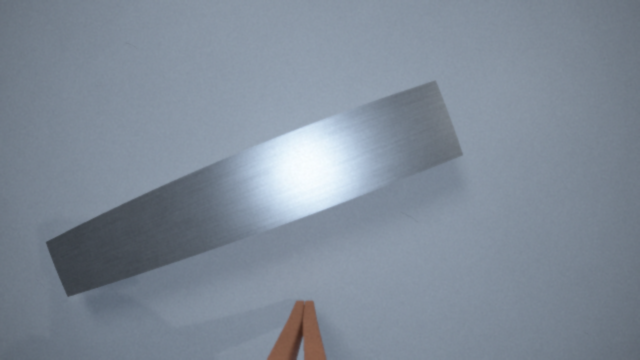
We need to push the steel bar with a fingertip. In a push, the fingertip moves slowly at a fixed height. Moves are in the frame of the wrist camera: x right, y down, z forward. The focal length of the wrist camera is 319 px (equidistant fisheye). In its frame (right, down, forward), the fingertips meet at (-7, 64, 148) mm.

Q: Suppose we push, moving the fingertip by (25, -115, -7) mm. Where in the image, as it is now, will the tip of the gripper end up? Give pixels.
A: (357, 69)

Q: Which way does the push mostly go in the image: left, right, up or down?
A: up

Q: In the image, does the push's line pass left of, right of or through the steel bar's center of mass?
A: Right of it

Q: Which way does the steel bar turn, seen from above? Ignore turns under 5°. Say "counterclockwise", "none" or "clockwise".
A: counterclockwise
